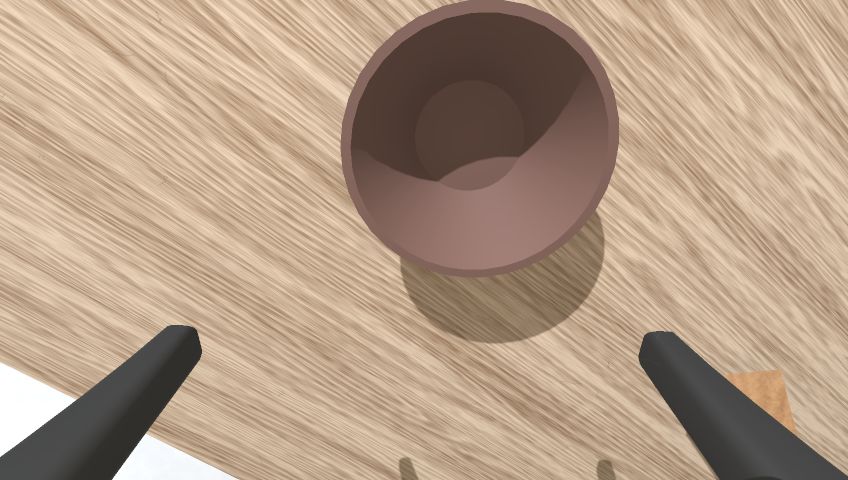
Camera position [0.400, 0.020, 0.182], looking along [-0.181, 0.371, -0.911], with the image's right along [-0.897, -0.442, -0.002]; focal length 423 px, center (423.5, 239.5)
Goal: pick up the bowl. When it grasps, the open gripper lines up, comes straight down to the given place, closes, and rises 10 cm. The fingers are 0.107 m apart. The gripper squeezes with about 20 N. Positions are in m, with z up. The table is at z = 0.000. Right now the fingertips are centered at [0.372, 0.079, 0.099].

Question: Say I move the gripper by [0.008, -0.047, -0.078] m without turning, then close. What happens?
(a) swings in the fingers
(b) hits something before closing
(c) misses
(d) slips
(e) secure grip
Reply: e

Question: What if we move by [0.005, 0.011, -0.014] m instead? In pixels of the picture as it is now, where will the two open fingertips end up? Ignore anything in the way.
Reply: [195, 332] and [577, 336]

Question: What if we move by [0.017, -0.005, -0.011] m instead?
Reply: [160, 276] and [578, 282]
